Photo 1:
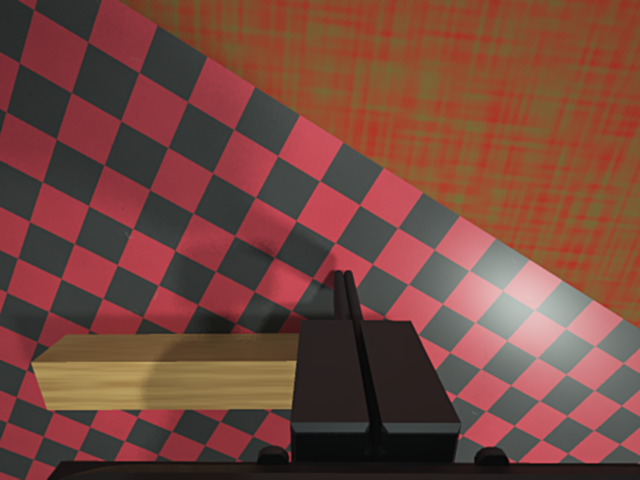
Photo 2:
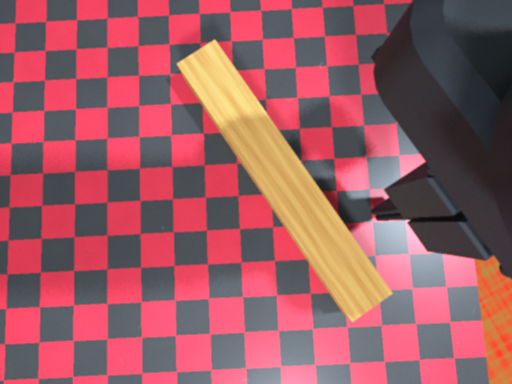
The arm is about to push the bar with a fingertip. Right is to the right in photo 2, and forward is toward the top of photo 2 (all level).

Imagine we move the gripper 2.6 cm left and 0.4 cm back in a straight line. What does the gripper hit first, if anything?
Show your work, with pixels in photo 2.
Path of the gripper's tip: (385, 208) to (338, 215)
Height above the table: 0.6 cm to 0.6 cm
After 2.2 cm, a finger hits the bar at (343, 225).
Answer: The bar
